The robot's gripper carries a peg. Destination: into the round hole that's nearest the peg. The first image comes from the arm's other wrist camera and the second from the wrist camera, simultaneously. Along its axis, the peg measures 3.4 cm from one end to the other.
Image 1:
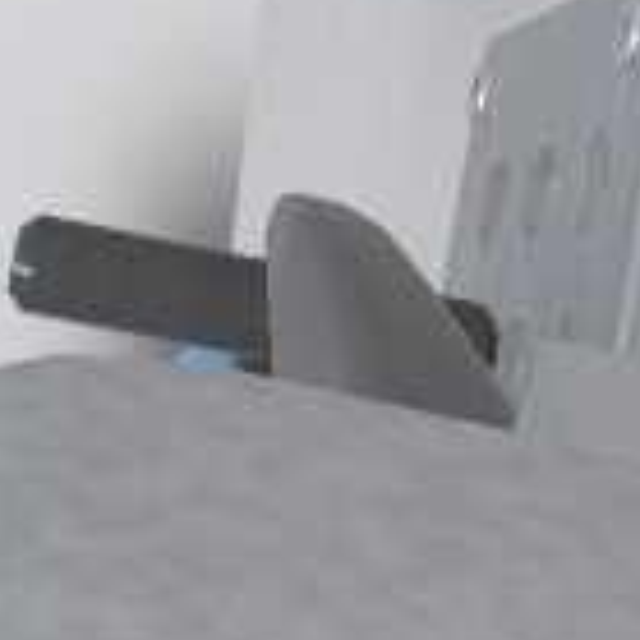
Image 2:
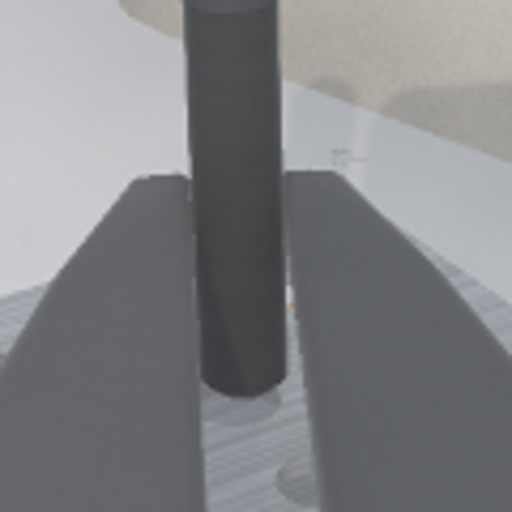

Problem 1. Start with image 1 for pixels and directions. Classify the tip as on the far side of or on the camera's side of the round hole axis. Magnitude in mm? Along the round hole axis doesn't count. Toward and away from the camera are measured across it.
Camera's side, 0.3 mm

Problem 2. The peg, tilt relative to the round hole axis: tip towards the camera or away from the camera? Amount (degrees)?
0°

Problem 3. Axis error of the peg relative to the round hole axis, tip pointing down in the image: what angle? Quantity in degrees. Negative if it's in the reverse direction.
-1

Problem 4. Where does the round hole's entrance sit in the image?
(507, 367)

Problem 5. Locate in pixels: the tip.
(488, 354)

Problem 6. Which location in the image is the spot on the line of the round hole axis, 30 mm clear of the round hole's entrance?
(85, 278)

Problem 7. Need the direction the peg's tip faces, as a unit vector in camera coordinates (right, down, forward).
[0.98, 0.20, 0.09]

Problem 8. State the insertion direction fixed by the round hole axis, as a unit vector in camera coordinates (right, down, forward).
[0.97, 0.21, 0.09]

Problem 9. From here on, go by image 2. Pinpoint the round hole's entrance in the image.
(235, 400)

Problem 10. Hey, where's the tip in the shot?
(243, 383)

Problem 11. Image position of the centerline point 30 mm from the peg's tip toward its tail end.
(231, 24)

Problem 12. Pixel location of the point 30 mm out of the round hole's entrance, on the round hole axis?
(226, 43)

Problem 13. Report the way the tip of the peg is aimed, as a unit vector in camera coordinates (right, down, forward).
[0.06, 0.92, 0.39]

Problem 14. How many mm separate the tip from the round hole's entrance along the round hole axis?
1.5 mm

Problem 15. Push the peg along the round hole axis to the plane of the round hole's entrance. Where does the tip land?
(243, 400)

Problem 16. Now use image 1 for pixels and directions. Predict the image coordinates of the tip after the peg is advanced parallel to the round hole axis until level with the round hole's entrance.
(510, 359)
